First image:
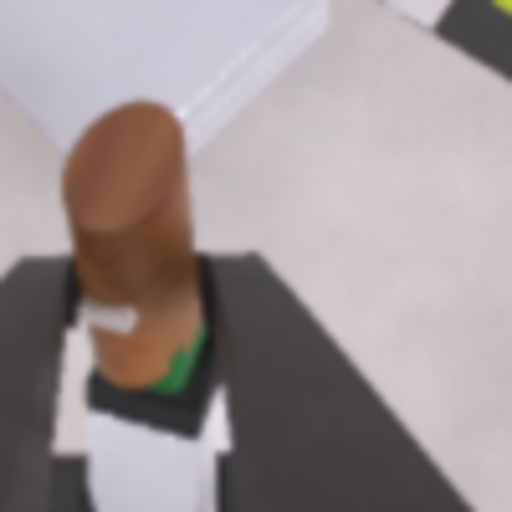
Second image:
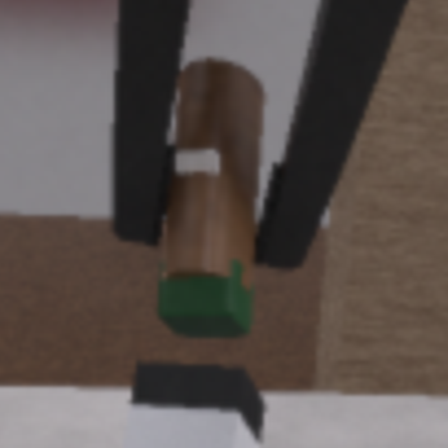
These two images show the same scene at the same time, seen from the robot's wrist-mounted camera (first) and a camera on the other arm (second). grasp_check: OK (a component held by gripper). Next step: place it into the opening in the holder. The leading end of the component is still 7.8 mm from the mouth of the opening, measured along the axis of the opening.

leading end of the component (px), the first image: (150, 346)
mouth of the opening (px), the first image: (161, 352)
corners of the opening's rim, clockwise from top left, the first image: (130, 302), (224, 327), (193, 405), (95, 377)
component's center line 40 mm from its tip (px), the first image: (124, 165)
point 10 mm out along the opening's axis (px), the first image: (161, 309)
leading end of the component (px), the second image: (204, 326)
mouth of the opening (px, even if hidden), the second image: (203, 383)
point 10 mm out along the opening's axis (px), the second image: (211, 326)
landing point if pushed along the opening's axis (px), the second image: (197, 372)
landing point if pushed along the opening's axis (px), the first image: (151, 380)

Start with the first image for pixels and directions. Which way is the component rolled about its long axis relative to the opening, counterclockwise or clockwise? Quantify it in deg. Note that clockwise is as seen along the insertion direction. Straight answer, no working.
clockwise, 2 degrees

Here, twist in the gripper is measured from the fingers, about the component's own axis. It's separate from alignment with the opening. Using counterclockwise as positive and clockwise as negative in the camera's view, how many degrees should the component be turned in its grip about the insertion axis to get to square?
+22°

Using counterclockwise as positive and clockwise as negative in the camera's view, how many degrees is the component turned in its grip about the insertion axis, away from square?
-22°

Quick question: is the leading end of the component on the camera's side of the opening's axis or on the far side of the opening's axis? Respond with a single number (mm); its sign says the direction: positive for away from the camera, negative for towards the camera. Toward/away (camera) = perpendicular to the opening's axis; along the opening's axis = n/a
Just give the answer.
-5.0

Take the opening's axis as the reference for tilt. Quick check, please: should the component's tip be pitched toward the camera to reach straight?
Yes

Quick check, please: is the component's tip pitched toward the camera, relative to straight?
No

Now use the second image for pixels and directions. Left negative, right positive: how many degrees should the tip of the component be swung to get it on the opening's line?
-4°

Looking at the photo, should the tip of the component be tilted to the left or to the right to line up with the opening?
To the left.
